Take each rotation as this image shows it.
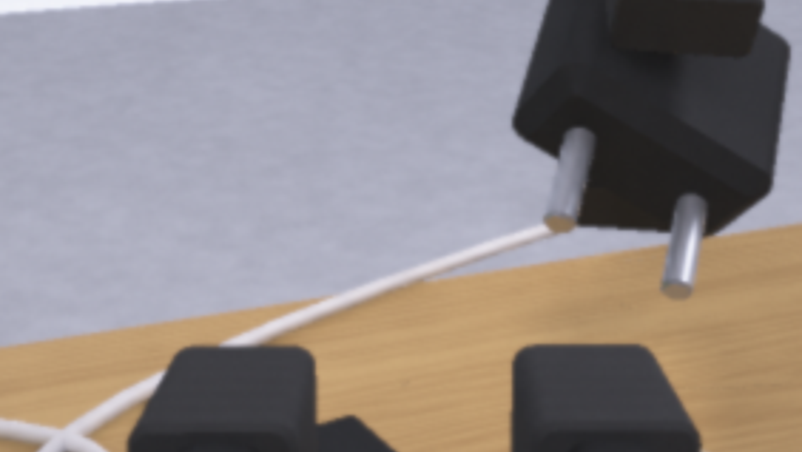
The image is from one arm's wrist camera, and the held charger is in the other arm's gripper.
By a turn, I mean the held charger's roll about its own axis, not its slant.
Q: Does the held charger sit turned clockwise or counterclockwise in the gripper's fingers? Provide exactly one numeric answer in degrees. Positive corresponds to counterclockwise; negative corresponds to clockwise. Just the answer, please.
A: -25
